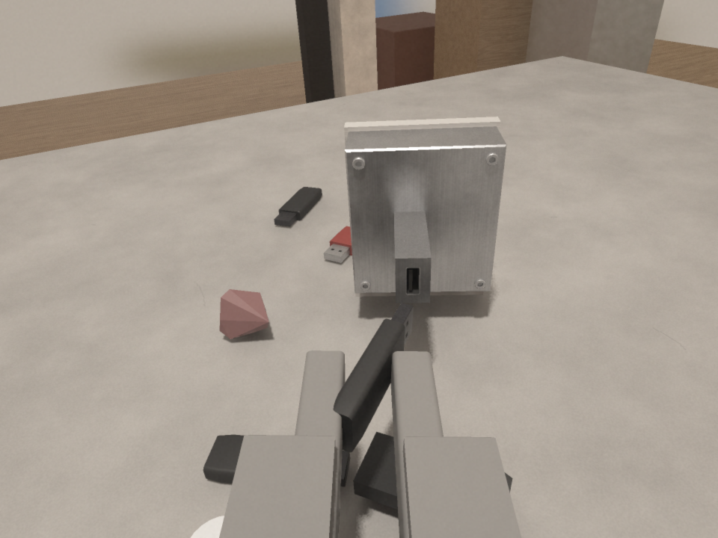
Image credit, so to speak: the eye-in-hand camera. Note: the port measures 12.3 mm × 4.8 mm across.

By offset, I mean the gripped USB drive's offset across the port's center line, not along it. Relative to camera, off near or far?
Near
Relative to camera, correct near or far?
Far
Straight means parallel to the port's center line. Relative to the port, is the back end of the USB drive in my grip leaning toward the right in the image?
No
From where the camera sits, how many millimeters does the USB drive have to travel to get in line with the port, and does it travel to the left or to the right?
3.1 mm, to the right
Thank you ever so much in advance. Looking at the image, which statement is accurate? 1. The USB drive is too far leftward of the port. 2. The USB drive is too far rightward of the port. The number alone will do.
1
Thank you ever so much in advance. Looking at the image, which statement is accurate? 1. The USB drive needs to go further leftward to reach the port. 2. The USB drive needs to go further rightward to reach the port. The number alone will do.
2
